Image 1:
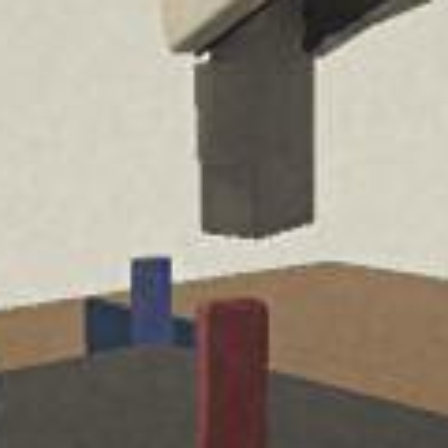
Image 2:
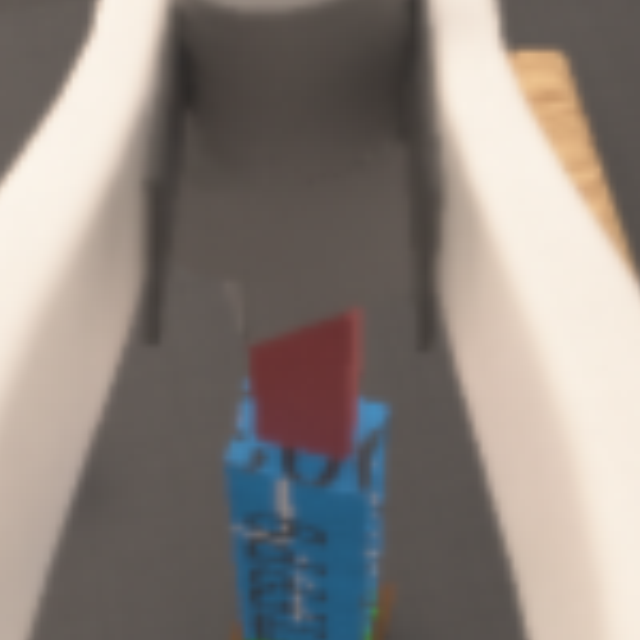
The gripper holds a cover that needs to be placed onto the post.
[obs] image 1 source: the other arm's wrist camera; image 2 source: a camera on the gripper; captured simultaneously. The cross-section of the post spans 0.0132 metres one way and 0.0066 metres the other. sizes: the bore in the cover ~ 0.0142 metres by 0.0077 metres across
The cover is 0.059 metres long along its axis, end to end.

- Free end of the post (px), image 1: (232, 297)
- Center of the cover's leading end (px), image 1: (258, 227)
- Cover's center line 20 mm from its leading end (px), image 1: (257, 124)
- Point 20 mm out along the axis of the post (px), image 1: (233, 198)
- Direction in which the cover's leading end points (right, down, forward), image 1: [0.01, 0.95, 0.31]
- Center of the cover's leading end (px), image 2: (313, 265)
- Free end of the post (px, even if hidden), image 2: (303, 274)
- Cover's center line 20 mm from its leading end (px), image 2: (306, 171)
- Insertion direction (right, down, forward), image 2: [0.00, 0.61, 0.79]
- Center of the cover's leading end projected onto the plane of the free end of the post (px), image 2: (313, 327)
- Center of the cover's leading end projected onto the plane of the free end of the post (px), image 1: (257, 304)
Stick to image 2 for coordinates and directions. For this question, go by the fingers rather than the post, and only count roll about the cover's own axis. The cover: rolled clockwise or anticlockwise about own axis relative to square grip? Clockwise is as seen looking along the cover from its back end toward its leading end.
Anticlockwise
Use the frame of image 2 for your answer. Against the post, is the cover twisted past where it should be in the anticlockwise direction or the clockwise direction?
anticlockwise
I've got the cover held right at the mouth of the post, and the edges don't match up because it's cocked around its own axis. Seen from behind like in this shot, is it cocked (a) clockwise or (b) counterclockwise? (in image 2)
b
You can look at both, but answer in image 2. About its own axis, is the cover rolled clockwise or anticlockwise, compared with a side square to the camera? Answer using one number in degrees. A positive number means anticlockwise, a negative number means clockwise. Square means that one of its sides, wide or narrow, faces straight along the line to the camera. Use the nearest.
17
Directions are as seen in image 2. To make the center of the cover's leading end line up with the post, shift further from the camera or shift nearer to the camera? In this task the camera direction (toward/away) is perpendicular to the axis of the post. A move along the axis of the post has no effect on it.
Further
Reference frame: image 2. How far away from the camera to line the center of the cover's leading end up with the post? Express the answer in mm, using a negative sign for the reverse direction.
6.9
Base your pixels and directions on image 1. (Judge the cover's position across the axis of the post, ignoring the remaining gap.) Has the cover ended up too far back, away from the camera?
No
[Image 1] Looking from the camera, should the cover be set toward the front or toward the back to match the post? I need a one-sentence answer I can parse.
It should be set toward the back.
